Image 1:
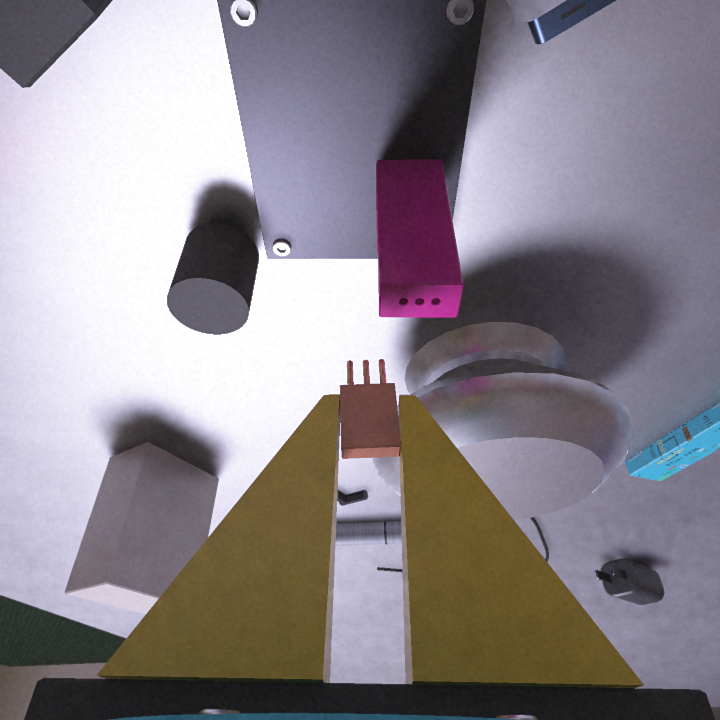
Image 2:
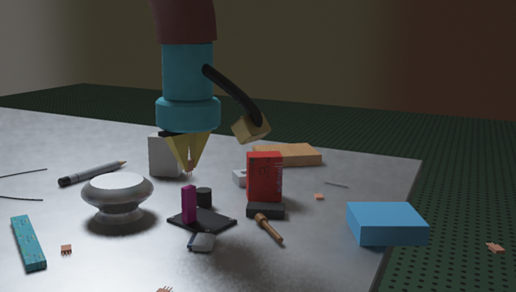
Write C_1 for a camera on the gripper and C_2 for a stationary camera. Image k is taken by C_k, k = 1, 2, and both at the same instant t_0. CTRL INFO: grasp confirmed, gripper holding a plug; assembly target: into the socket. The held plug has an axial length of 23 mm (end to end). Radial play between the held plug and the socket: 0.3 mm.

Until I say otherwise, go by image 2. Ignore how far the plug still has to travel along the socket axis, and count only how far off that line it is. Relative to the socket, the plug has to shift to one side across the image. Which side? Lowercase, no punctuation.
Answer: left
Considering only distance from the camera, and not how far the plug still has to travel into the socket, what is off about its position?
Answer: It is too far from the camera
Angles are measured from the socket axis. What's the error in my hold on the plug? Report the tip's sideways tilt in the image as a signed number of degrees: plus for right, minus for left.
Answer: 2°
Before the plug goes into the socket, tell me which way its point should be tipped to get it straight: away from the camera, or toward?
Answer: Toward
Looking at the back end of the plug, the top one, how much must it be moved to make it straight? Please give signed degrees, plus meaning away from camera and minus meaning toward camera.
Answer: +2°
